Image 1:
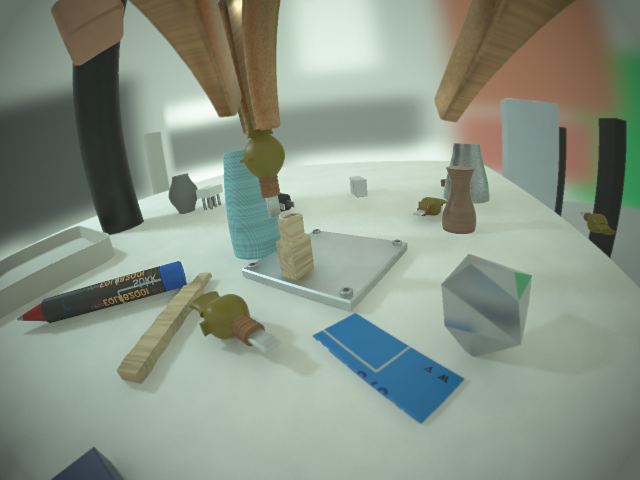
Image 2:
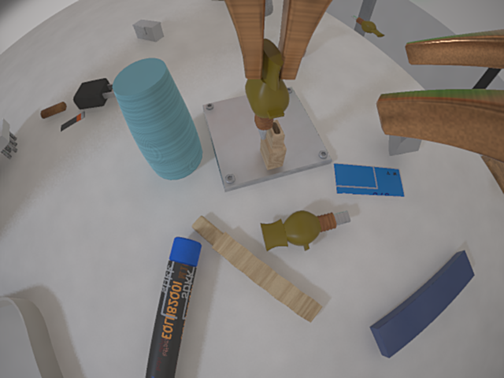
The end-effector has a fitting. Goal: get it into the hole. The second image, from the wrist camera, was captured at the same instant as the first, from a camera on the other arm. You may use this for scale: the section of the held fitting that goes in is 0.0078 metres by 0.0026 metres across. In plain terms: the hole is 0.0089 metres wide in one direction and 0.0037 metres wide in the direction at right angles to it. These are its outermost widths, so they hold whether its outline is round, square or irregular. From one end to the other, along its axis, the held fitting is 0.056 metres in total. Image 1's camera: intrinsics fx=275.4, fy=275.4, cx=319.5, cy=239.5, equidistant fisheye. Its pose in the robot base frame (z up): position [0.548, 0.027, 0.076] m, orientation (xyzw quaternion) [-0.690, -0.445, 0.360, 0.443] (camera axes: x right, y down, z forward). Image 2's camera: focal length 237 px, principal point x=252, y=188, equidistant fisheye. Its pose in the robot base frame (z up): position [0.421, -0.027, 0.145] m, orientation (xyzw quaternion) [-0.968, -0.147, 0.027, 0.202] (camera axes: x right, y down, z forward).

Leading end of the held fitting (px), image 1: x=275, y=215
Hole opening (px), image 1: x=290, y=215
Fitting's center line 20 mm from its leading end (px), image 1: x=268, y=179
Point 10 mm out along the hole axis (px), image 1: x=287, y=197
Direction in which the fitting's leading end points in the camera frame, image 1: [0.13, 0.91, 0.39]
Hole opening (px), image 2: x=275, y=128
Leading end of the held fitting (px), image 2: x=261, y=134
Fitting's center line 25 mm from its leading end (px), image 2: x=265, y=104
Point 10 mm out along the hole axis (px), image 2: x=277, y=116
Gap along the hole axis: 0.3 mm
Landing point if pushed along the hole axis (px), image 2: x=261, y=134
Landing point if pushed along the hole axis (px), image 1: x=275, y=215
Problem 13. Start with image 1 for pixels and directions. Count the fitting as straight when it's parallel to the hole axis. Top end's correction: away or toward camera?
away
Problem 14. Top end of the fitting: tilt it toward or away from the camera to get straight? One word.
away
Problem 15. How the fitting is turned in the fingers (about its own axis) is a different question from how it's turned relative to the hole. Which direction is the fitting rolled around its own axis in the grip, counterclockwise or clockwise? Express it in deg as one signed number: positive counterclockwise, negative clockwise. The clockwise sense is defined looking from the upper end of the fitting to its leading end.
16
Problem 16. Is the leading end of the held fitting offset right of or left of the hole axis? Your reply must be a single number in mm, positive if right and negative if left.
-7.9
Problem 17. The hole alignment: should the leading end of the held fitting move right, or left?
Right
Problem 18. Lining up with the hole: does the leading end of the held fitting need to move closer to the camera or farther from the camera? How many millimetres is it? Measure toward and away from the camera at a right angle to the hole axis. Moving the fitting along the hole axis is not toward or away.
4.7 mm closer
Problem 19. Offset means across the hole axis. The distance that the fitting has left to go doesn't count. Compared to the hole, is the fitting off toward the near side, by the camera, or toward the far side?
Toward the far side, 4.7 mm.
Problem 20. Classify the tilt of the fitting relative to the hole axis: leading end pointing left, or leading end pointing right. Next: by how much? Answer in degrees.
2° right
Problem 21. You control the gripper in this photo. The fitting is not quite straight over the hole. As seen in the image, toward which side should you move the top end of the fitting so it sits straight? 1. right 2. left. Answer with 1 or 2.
1
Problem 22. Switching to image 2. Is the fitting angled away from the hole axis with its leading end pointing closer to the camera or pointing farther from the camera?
Farther
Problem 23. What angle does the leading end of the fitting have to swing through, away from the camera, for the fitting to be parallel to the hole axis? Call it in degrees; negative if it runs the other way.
-3
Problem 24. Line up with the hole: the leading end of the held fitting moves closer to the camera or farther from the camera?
Farther
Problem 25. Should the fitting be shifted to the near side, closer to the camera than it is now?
No
